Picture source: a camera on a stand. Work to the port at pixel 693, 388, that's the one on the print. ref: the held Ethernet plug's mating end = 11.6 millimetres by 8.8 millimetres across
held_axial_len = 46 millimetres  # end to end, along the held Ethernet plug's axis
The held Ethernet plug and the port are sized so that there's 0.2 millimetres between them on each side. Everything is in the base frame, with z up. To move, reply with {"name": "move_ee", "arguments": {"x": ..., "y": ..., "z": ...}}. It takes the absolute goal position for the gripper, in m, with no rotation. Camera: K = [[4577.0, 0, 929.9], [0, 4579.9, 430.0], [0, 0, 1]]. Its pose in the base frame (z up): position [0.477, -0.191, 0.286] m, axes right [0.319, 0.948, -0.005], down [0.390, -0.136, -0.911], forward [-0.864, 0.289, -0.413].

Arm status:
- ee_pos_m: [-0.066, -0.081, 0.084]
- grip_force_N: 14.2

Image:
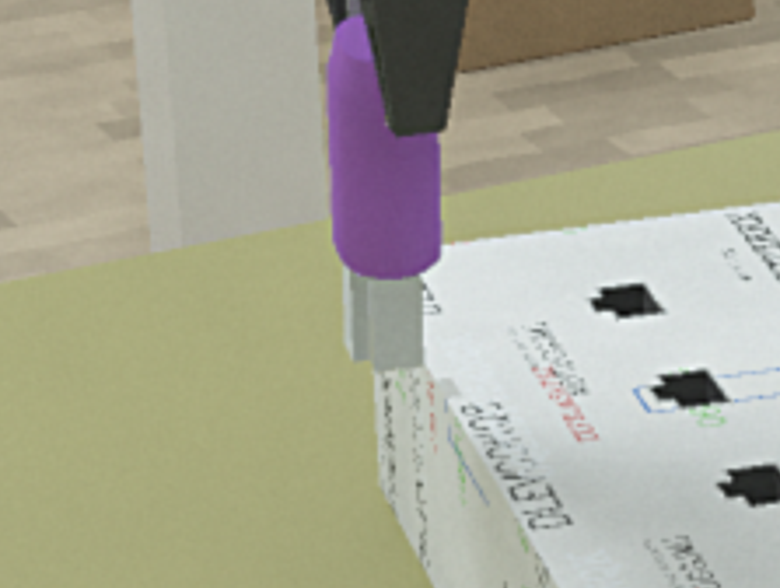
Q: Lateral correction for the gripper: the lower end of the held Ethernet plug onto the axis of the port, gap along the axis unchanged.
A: {"name": "move_ee", "arguments": {"x": -0.066, "y": -0.040, "z": 0.084}}
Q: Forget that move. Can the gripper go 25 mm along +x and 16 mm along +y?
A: {"name": "move_ee", "arguments": {"x": -0.041, "y": -0.065, "z": 0.084}}
